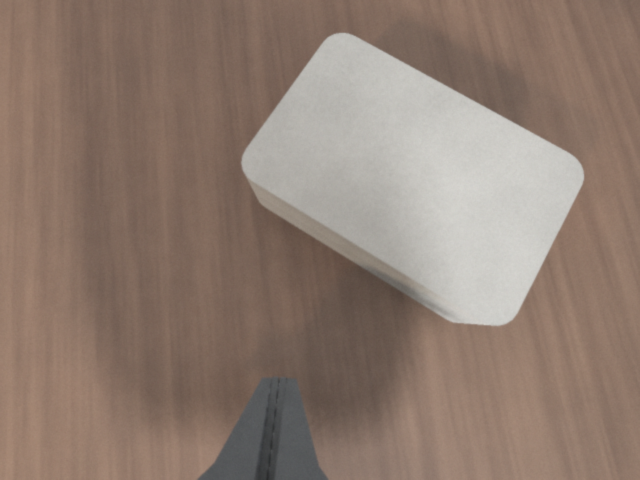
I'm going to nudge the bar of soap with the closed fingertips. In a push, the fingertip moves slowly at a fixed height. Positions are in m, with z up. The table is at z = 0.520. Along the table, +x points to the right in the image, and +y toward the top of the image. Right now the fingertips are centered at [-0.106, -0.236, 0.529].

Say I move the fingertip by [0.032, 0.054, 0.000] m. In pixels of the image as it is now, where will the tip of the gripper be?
[380, 213]

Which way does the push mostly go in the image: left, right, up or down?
up

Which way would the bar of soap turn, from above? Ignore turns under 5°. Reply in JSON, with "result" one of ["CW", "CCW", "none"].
{"result": "none"}
